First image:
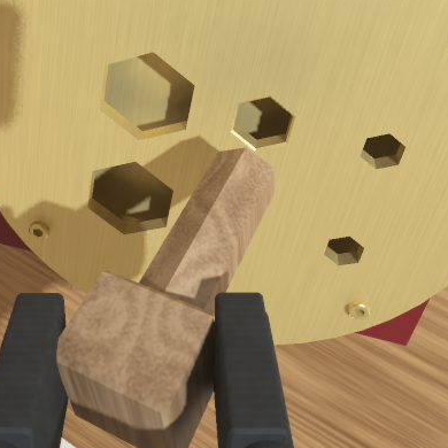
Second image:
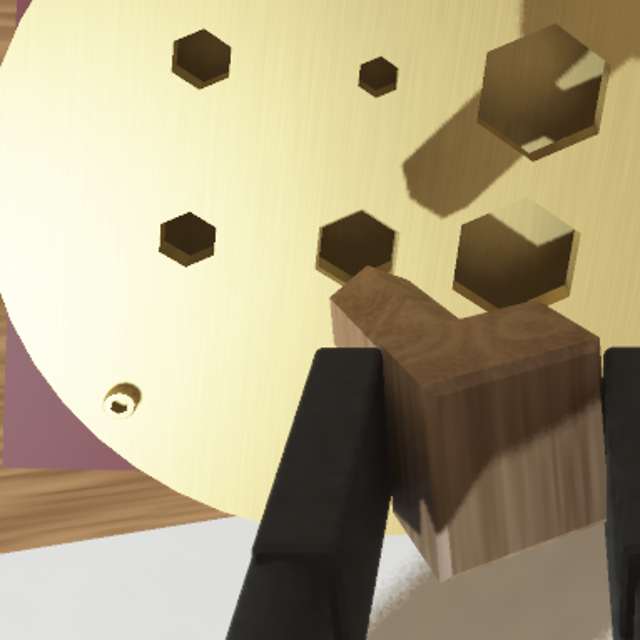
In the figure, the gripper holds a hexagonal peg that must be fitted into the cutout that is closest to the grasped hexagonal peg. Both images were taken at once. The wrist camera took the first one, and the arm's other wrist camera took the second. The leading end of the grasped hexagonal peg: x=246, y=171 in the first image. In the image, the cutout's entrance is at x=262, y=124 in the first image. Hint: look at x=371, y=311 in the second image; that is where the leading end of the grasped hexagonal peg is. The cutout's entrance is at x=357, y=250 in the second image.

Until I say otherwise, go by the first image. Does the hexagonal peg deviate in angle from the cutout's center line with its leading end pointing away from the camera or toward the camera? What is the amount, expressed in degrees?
Toward, 13°

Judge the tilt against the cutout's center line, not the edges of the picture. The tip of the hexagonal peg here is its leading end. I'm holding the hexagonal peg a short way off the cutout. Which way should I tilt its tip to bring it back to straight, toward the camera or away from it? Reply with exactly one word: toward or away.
away

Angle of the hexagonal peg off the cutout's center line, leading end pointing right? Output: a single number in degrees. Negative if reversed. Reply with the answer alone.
17

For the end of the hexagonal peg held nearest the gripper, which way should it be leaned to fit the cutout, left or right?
right

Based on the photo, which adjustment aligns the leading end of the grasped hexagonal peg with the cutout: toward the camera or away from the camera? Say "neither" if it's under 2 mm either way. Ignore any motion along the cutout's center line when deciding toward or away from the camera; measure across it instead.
neither

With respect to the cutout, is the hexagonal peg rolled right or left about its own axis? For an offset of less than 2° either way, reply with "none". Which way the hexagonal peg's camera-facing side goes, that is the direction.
Left
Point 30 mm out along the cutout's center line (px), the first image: x=254, y=204
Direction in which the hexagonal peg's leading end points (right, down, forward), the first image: [0.46, -0.59, 0.66]
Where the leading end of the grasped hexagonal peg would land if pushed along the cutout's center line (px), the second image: x=371, y=251
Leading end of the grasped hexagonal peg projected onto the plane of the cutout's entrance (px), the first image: x=252, y=122
